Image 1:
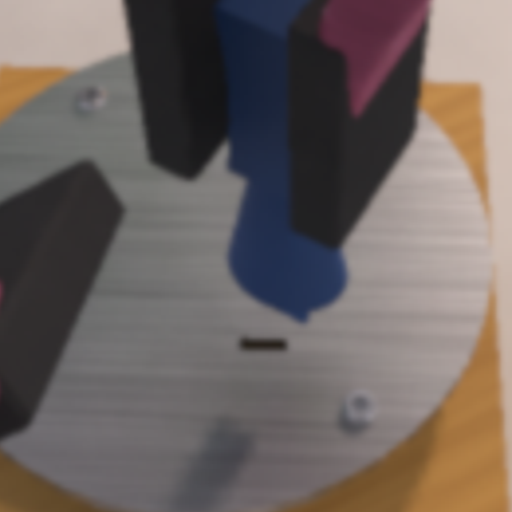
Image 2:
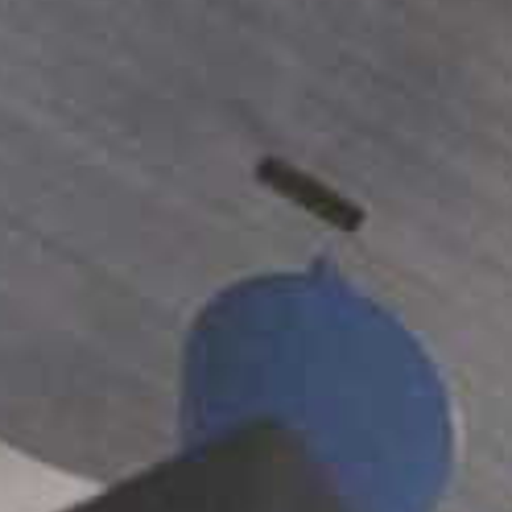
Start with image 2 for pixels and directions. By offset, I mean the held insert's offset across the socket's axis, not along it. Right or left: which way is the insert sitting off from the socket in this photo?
right
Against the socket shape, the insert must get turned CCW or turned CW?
CCW
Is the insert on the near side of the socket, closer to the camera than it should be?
No
